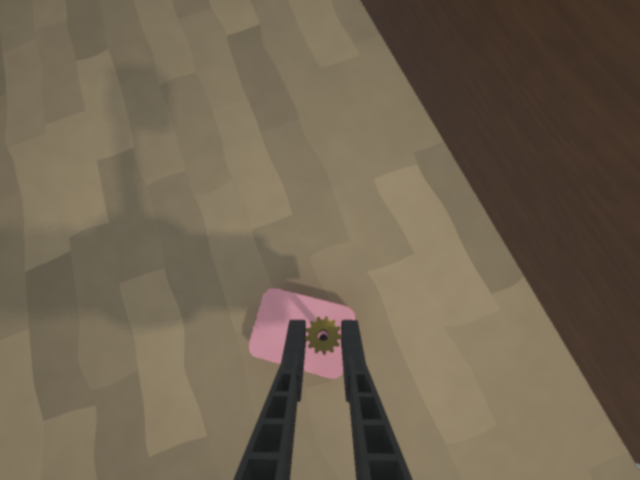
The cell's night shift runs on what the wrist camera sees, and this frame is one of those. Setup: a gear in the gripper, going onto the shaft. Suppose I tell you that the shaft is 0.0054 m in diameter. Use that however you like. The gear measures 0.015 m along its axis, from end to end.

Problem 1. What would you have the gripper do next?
Tilt the gear's back end 3° left and 5° down in the image, pivoting on its leading end. Shift the gear 1.3 mm down in the image. Then guide it straight on.
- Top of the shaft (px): (323, 338)
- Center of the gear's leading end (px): (323, 336)
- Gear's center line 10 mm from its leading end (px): (323, 335)
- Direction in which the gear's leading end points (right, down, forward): [0.01, 0.35, 0.94]

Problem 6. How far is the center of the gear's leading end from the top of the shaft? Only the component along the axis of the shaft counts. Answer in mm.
Unclear from nearly end-on: probably 0 to 9 mm. A side view would settle it.
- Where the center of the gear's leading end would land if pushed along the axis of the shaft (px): (323, 336)
